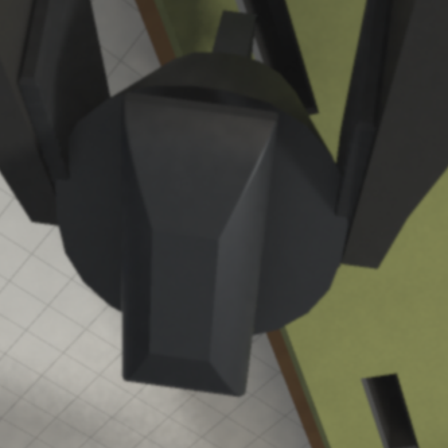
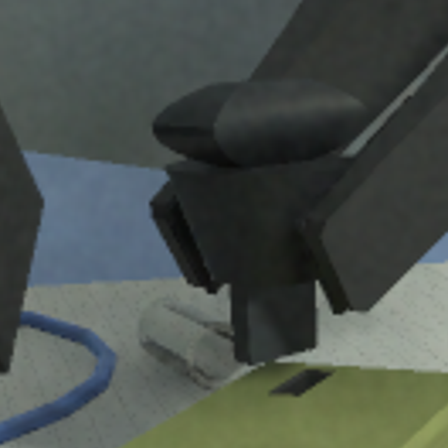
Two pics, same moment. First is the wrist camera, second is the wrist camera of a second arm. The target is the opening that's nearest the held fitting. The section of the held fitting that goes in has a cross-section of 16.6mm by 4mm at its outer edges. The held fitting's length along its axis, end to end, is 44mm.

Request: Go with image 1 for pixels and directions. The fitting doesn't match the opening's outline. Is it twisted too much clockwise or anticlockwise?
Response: clockwise
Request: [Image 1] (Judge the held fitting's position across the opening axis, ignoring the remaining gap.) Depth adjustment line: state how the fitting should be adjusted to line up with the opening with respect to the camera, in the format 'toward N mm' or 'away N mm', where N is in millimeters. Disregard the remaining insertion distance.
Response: toward 1.4 mm
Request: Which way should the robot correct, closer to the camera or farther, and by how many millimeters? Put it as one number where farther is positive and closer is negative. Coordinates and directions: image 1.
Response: -1.4 mm
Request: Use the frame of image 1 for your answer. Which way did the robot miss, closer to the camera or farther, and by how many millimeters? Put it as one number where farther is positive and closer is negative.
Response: +1.4 mm
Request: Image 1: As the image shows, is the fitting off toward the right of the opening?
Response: No
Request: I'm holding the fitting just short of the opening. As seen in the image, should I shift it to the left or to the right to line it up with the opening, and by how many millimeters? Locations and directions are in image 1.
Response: To the right, 4.8 mm
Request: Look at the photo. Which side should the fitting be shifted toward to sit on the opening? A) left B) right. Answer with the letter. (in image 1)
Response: B
